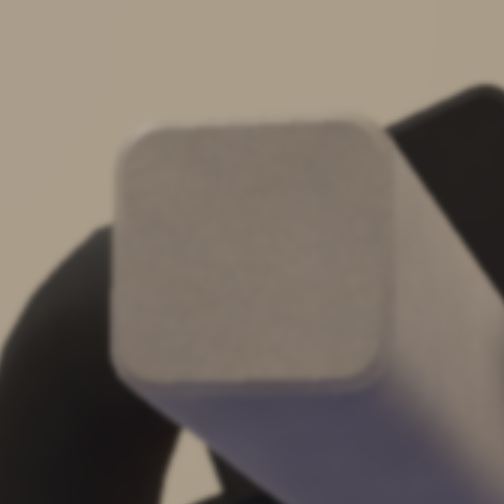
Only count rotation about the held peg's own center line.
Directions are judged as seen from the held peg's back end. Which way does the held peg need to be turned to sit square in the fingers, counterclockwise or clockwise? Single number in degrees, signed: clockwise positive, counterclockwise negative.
21
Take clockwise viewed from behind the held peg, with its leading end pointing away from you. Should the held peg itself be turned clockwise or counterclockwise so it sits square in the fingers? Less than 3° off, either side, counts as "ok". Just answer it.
clockwise
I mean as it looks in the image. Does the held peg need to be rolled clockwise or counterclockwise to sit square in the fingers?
counterclockwise
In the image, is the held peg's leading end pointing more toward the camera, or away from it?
toward
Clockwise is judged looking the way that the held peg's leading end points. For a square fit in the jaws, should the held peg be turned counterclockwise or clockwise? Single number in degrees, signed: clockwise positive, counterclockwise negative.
21
